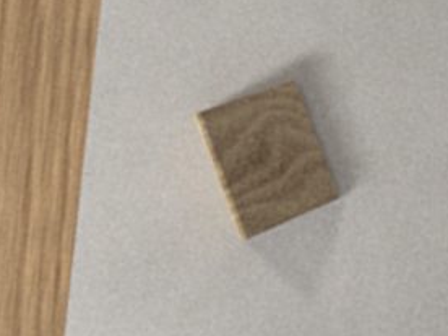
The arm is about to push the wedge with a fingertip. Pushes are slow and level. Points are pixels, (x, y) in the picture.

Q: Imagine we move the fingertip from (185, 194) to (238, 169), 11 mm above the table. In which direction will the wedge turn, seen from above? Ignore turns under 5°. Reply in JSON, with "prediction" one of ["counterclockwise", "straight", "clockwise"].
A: {"prediction": "straight"}
